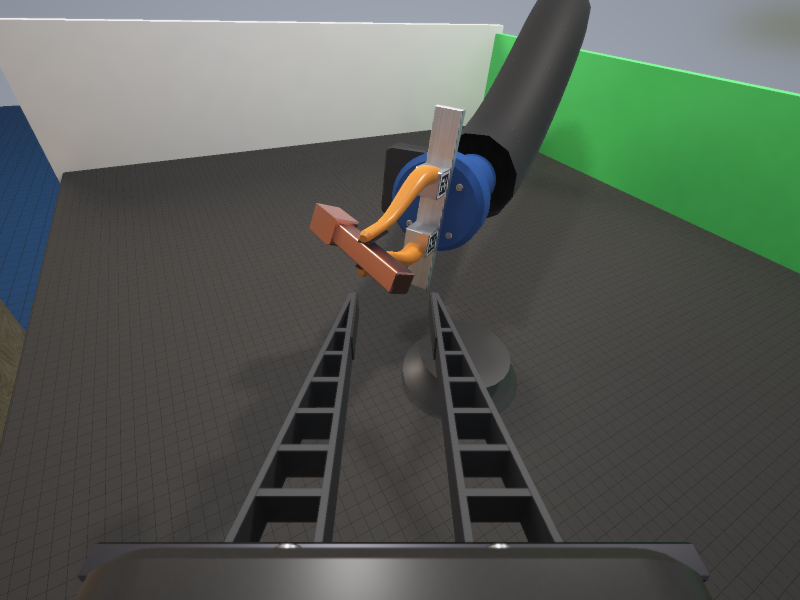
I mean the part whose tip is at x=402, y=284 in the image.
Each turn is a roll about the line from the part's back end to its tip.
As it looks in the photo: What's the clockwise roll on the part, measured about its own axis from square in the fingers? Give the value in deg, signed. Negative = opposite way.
15
